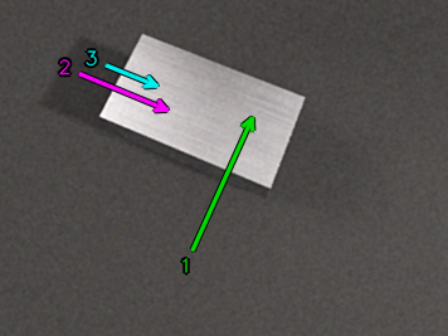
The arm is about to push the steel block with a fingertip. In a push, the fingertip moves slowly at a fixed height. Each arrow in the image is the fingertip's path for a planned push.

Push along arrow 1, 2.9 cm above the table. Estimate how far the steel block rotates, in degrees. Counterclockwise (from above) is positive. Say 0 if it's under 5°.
38
